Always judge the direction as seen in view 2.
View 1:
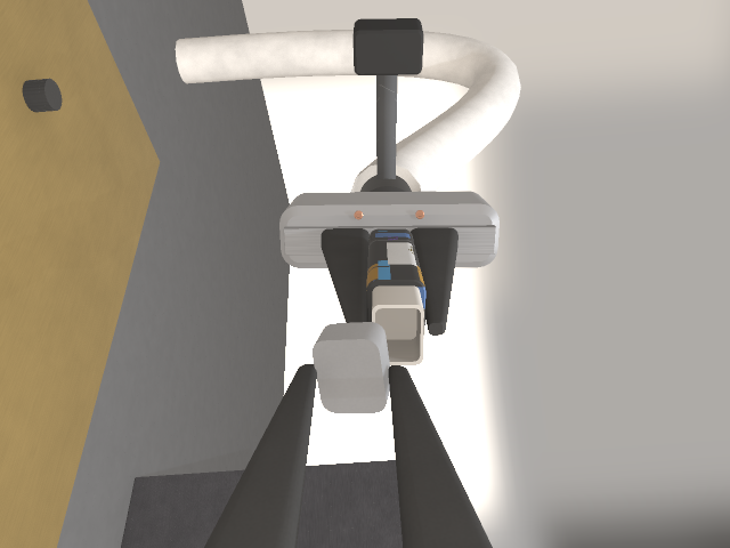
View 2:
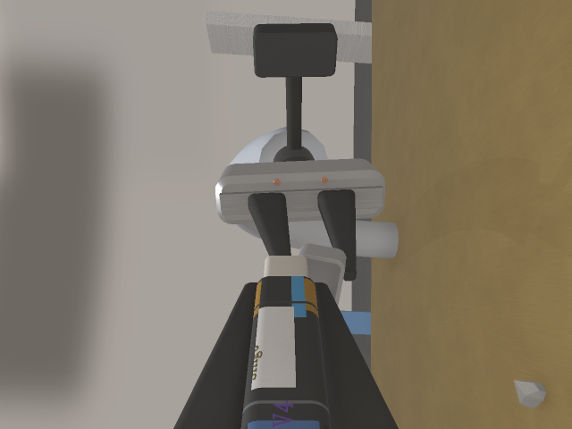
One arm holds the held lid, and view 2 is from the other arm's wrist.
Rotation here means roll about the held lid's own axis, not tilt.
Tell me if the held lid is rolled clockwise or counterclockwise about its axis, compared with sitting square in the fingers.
Clockwise

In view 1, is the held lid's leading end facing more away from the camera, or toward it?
Away

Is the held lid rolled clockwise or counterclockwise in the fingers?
Clockwise
